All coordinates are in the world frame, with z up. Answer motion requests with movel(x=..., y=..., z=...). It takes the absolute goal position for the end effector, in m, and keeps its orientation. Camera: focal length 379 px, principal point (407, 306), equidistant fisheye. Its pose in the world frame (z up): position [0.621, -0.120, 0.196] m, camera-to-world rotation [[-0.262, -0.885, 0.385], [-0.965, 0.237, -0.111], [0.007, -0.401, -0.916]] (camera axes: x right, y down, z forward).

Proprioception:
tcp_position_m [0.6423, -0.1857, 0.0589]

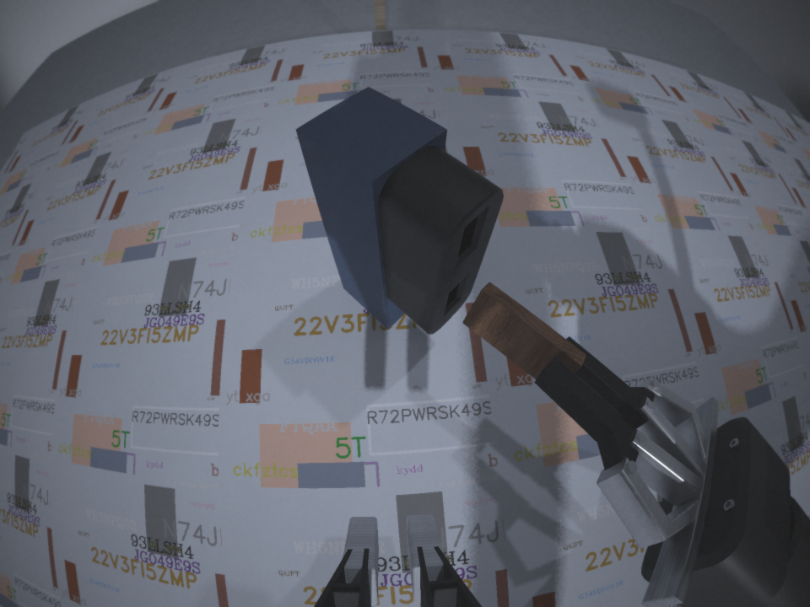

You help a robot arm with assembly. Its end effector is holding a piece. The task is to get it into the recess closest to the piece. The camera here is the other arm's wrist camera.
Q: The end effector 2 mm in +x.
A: movel(x=0.6443, y=-0.1857, z=0.0589)
